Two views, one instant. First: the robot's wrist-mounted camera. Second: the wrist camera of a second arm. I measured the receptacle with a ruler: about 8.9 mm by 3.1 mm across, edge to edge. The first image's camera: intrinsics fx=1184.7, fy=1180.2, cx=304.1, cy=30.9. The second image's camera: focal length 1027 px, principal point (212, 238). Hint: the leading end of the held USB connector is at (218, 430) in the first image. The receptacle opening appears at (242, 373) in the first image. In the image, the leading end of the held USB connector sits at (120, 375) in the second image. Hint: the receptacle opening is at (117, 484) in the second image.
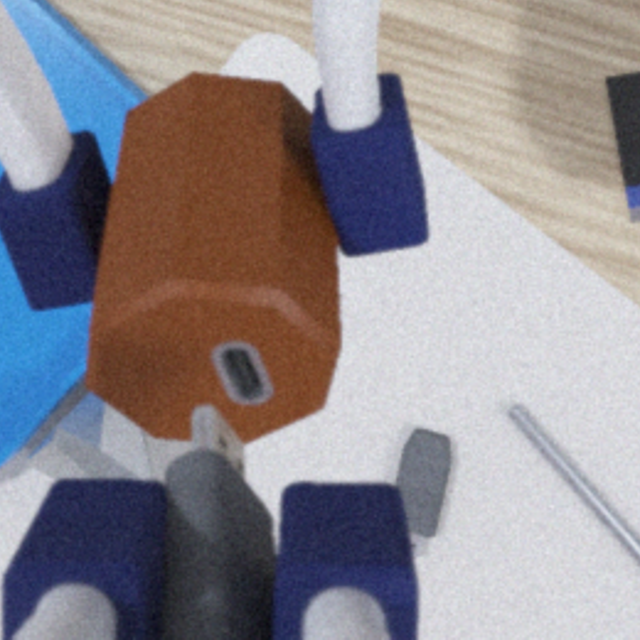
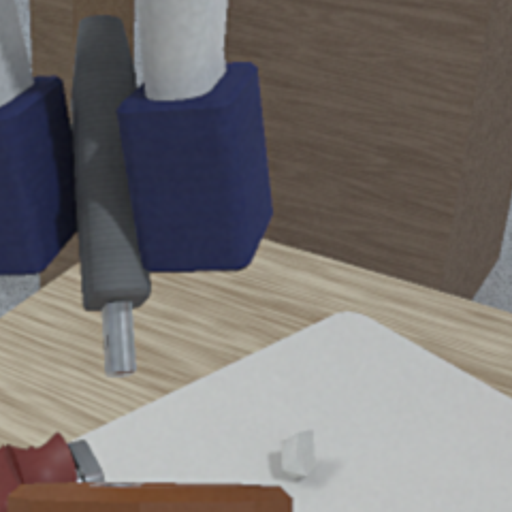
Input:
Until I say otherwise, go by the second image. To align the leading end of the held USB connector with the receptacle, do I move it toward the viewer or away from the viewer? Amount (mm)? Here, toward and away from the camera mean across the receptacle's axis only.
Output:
6 mm away
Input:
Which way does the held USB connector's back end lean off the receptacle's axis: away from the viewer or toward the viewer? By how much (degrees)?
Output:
2 deg toward
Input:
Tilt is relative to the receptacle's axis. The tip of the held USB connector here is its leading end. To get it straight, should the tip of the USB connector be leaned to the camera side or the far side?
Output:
Lean it 2° to the camera side.
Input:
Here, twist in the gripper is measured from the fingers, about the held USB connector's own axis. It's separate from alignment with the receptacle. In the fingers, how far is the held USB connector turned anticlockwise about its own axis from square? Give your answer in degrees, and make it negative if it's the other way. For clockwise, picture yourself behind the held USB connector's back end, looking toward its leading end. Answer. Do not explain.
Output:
25
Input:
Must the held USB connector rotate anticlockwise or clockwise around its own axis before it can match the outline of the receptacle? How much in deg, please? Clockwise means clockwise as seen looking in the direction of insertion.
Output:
11 deg clockwise
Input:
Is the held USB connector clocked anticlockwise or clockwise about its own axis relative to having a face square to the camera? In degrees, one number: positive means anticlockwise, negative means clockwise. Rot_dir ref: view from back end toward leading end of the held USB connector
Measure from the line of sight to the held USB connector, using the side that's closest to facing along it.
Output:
5
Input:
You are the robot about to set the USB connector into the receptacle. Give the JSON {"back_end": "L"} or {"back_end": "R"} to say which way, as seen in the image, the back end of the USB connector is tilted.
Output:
{"back_end": "L"}
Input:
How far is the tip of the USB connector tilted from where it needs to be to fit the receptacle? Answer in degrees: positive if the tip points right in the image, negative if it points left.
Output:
+5°
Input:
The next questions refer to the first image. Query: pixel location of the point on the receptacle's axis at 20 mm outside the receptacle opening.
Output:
(236, 554)
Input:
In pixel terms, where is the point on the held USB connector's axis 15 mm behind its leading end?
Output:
(222, 574)
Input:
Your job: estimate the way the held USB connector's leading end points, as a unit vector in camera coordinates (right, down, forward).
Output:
[-0.08, -0.54, 0.84]
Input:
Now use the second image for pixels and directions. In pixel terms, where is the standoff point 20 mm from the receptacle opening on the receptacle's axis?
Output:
(122, 287)
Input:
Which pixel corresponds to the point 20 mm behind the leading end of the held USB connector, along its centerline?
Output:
(107, 175)
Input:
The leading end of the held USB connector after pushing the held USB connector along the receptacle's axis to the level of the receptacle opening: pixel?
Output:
(117, 486)
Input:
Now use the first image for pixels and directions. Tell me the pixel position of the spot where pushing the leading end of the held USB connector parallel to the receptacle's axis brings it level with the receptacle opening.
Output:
(223, 342)
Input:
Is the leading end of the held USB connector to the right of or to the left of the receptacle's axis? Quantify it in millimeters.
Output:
2 mm left
